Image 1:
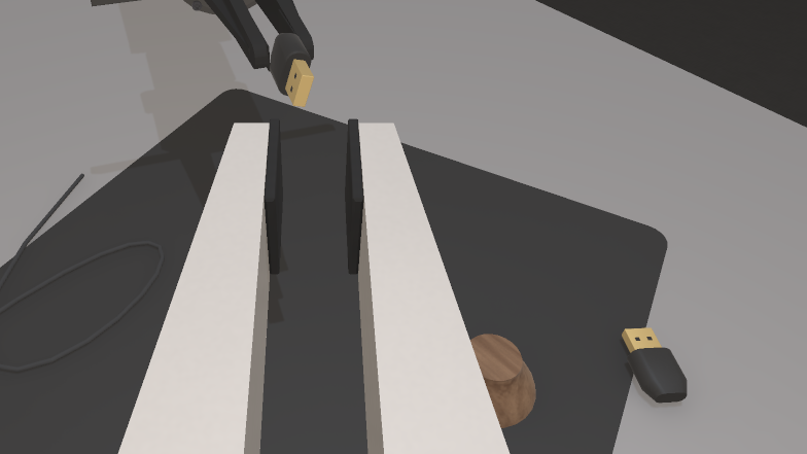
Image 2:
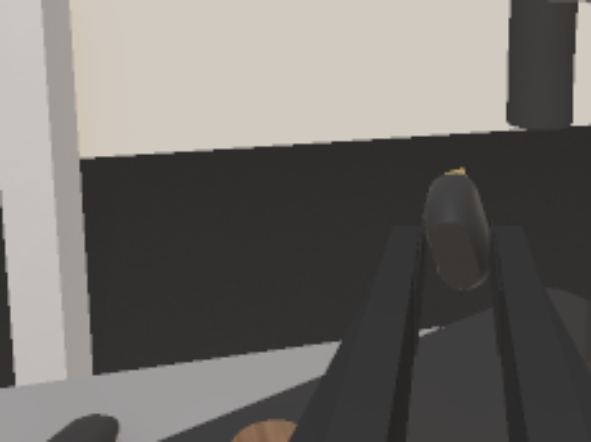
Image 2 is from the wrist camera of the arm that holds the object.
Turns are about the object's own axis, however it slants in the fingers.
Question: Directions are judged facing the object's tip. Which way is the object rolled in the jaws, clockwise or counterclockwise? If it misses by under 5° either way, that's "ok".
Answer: Clockwise

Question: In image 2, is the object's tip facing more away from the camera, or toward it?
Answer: Away
